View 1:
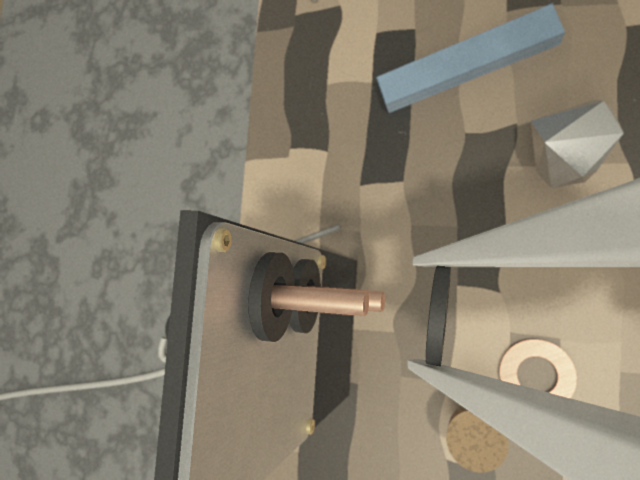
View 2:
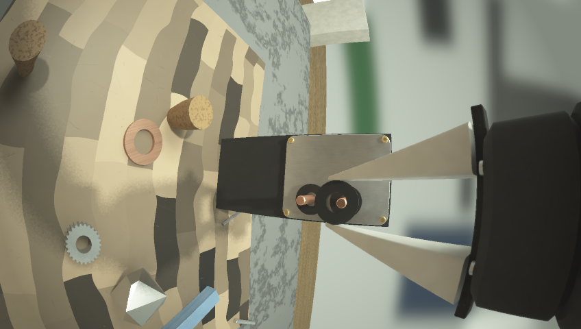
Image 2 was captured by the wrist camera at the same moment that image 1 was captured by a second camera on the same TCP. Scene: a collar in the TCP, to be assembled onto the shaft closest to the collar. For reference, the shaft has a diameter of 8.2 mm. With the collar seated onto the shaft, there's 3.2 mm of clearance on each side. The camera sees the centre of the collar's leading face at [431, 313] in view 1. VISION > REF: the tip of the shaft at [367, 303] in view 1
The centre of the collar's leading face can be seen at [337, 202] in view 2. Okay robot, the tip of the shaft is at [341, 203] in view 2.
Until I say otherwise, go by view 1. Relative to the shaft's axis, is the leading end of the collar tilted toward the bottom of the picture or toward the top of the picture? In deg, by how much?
3.4° up
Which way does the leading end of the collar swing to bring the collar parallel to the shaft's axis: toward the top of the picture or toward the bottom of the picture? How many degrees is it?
3.4° down
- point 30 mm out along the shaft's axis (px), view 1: [461, 311]
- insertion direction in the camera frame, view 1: [-0.96, -0.04, 0.29]
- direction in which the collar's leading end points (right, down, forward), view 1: [-0.95, -0.10, 0.30]
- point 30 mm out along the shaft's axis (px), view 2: [335, 205]
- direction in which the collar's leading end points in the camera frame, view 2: [0.38, 0.17, 0.91]
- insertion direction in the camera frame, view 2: [0.38, 0.11, 0.92]
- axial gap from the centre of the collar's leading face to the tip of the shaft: 20.9 mm
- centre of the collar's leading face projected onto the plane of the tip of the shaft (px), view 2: [340, 201]
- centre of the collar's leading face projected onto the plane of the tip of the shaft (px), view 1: [367, 308]
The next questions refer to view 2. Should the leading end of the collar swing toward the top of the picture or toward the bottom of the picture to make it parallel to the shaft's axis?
up
